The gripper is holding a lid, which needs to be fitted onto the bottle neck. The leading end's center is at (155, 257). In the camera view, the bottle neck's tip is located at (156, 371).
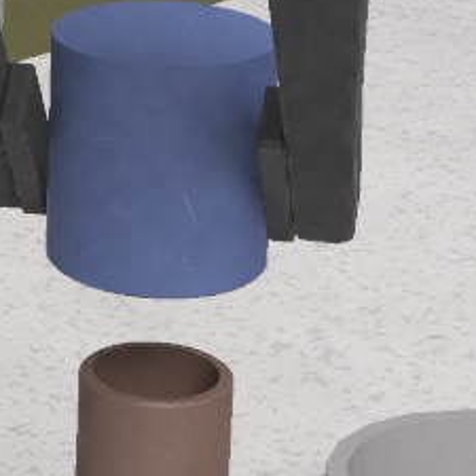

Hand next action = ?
It's lined up and straight, so guide it straight on.

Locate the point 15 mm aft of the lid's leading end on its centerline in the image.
(162, 89)

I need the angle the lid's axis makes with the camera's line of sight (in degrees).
68.0°

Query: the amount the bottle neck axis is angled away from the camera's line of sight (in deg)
65.5°

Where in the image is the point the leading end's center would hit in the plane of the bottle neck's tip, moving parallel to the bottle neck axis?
(150, 370)
